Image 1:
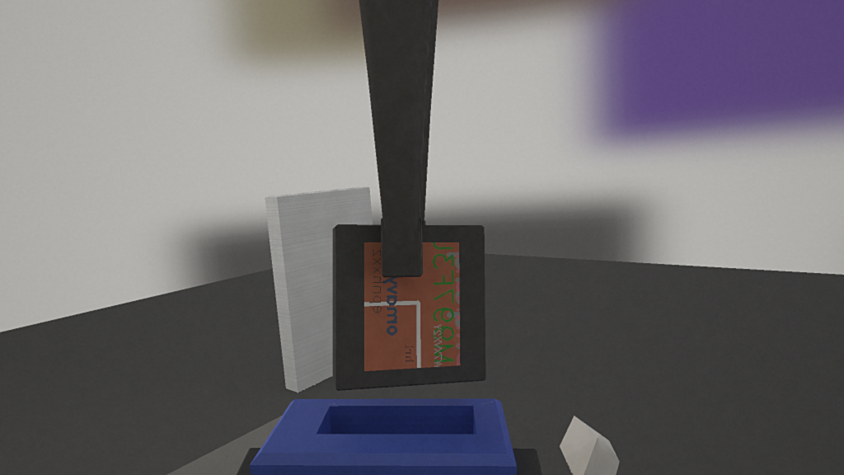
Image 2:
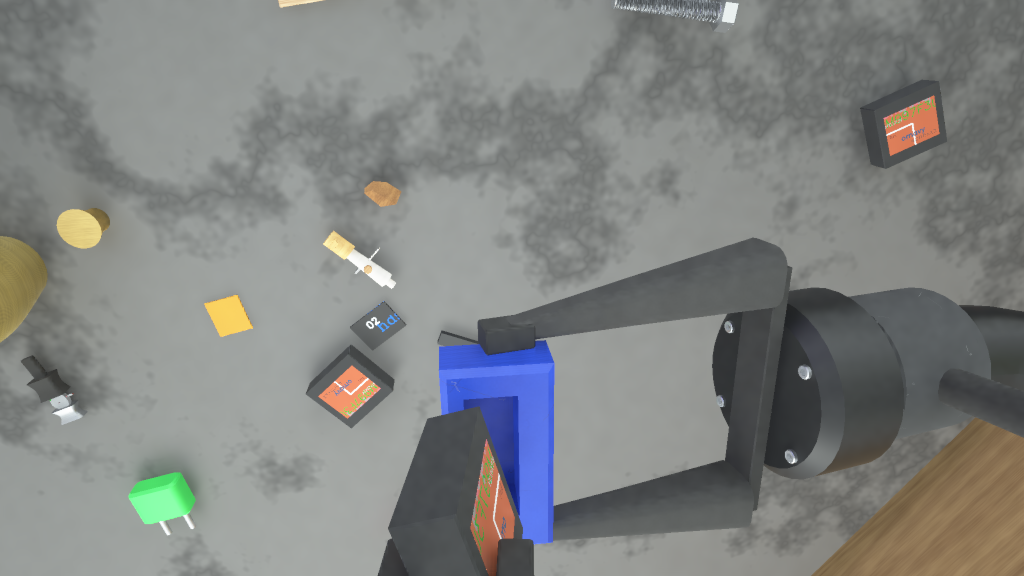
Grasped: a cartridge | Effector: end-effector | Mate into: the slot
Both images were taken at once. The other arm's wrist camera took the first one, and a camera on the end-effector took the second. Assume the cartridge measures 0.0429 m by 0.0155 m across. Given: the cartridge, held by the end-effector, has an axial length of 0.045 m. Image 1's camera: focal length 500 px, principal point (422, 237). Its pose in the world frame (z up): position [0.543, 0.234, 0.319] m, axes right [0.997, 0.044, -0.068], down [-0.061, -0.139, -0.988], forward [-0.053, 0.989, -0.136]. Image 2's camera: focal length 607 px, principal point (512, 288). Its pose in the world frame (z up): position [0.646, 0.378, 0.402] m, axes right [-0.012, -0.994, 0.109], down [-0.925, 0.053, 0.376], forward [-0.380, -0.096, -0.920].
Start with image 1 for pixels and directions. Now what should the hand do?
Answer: Tilt the cartridge's rear end 9° towards the camera, pivoting on its leading end. Roll it 16° clockwise, as seen from its rear end. Move the cartridge 3.1 mm left and 5.1 mm towards the camera. Then guide it straight in.
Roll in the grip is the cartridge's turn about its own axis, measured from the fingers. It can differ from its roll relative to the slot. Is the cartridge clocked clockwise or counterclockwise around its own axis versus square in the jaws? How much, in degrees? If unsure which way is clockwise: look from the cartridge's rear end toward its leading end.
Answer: Counterclockwise, 16°
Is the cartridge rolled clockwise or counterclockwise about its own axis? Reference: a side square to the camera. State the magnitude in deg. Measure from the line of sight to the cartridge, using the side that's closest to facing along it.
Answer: Counterclockwise, 11°
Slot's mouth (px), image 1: (398, 419)
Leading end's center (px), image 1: (407, 379)
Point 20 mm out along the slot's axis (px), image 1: (396, 352)
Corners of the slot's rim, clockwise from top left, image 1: (329, 405), (473, 405), (476, 434), (316, 434)
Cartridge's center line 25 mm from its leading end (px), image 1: (407, 294)
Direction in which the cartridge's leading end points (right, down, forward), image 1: [0.01, 1.00, -0.03]
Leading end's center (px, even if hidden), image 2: (476, 473)
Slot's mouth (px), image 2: (492, 459)
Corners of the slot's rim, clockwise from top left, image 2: (463, 399), (518, 395), (520, 515), (469, 519)
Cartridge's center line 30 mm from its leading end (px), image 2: (462, 549)
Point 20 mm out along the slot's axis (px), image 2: (498, 503)
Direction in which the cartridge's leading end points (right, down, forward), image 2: [0.06, -0.33, 0.94]
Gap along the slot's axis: 9.7 mm
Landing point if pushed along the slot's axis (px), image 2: (475, 454)
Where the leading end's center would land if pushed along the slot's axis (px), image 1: (408, 410)
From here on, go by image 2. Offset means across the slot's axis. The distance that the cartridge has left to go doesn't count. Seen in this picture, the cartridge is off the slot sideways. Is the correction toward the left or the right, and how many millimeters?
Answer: Toward the right, 5.2 mm
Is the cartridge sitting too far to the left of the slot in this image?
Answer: Yes
